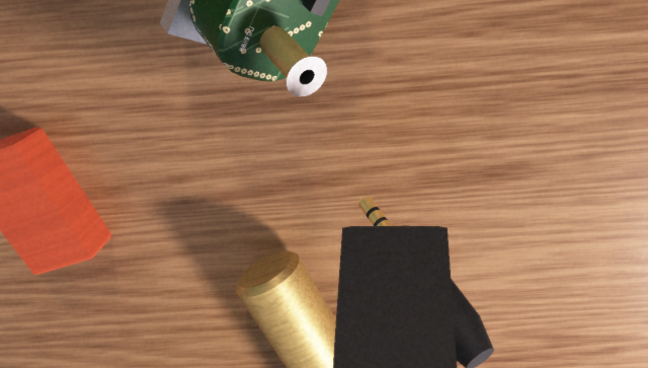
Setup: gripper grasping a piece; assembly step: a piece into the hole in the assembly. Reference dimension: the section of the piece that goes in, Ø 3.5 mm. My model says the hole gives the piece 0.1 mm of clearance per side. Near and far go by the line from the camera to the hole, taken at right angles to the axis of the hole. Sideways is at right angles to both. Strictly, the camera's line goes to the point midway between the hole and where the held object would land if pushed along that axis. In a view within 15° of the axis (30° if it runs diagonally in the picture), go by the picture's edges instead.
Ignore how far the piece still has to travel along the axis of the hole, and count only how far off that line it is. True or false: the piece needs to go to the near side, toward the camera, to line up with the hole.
True
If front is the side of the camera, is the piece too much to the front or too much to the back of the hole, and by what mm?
Too much to the back, 26.2 mm.
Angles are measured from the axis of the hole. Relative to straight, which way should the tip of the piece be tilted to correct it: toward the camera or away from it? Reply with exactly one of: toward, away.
toward
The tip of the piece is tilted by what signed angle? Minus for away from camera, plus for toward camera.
-2.4°
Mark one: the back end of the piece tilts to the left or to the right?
left
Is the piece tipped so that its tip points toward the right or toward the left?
Its tip points toward the right.
